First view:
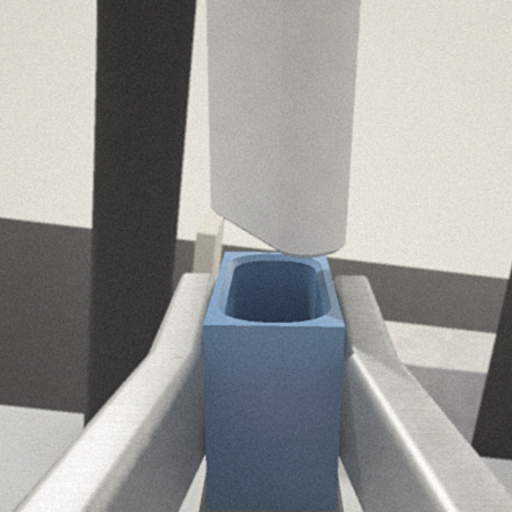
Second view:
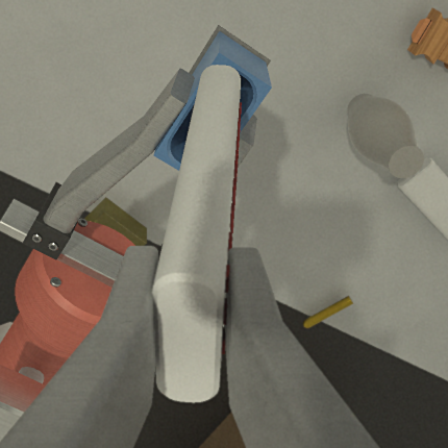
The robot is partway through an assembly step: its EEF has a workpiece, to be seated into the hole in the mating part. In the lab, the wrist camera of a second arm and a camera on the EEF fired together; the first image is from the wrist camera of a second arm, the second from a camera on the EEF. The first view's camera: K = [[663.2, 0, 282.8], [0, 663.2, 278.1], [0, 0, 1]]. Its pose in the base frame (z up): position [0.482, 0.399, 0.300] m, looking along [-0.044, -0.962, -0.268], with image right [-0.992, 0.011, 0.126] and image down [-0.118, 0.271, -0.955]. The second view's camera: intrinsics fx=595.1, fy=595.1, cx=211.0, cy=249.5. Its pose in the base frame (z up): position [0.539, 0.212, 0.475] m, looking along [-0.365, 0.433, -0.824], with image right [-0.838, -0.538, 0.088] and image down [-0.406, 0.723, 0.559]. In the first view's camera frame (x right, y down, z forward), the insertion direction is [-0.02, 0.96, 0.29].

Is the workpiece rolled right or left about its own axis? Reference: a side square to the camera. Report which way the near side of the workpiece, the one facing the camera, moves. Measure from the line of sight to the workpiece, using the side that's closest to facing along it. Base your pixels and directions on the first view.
Right

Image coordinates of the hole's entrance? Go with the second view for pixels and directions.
[210, 122]

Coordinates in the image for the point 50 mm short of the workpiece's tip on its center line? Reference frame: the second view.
[209, 188]

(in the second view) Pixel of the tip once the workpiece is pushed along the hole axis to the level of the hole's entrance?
[219, 107]

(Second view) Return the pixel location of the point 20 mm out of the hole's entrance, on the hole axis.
[209, 142]

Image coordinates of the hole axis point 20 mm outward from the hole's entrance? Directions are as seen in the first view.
[276, 180]

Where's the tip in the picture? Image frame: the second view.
[219, 115]

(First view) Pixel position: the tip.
[272, 228]

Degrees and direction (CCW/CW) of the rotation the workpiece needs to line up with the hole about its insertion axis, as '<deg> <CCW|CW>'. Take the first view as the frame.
31.1 CW

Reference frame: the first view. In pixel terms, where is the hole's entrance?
[274, 282]

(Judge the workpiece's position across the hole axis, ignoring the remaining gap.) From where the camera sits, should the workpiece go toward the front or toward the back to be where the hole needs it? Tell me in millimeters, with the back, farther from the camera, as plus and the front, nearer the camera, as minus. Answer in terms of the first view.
-6.8 mm

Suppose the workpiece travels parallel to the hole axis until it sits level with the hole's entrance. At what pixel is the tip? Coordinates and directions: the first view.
[272, 272]

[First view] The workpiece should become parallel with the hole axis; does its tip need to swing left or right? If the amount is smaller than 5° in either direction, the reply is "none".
none

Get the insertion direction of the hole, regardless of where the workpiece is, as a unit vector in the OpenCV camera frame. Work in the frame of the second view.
[0.02, -0.53, 0.85]

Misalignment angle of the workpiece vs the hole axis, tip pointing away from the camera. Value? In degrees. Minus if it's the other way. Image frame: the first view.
6.1

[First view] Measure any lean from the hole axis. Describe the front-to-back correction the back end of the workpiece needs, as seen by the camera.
Leaning away from the camera

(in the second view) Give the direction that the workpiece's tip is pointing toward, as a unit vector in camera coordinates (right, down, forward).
[0.07, -0.60, 0.79]

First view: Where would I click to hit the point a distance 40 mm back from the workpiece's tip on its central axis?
[276, 13]

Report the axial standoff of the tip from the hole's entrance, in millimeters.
9.4 mm

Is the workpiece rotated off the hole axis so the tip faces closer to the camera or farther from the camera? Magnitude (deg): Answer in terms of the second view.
Closer, 5.4°

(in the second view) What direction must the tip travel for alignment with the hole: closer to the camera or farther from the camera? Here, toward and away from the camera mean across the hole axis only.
Farther

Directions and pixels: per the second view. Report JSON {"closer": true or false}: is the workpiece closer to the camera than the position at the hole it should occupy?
{"closer": true}
